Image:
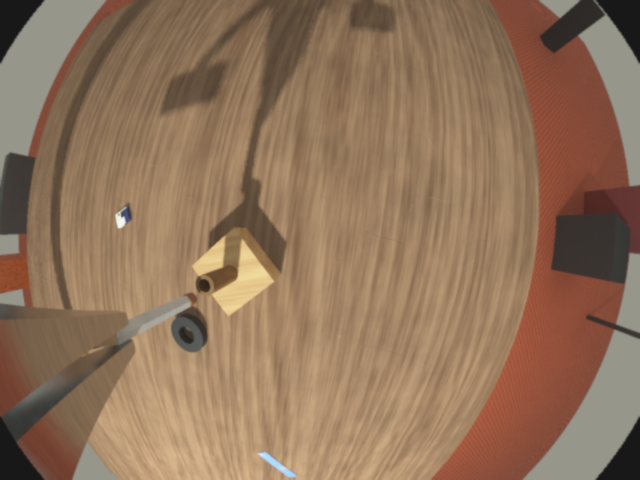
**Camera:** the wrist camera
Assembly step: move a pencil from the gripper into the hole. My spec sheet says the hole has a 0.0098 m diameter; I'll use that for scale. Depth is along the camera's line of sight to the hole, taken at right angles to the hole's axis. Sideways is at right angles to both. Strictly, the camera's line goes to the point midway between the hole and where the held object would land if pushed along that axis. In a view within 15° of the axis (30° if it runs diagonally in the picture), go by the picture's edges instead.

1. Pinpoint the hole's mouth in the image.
[204, 285]

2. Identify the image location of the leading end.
[192, 298]

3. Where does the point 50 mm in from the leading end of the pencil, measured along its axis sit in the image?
[144, 321]

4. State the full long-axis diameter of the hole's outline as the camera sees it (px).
14 px

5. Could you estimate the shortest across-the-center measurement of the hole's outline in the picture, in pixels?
11 px

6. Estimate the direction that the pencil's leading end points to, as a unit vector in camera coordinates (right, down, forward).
[0.03, -0.03, 1.00]

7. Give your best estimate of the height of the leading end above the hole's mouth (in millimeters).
4.6 mm

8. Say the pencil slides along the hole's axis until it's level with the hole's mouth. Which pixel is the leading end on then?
[196, 296]

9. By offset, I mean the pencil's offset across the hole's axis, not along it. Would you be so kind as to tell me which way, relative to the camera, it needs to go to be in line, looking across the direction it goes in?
Toward the camera

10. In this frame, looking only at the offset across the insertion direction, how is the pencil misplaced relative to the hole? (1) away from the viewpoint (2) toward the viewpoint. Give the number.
1

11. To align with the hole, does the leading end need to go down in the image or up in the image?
up
